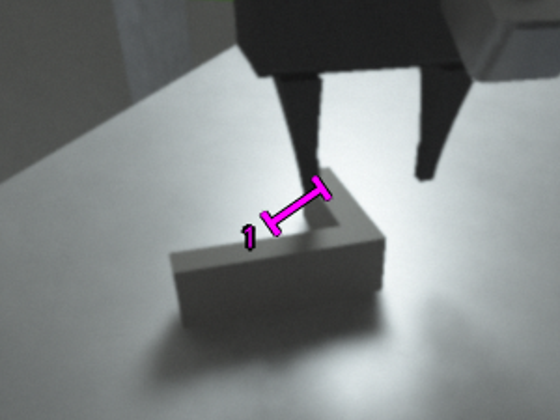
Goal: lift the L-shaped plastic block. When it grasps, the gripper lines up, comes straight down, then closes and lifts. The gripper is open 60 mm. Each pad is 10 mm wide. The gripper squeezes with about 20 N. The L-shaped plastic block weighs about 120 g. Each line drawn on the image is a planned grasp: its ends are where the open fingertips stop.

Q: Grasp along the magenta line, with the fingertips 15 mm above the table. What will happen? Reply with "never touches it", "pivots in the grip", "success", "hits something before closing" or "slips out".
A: slips out
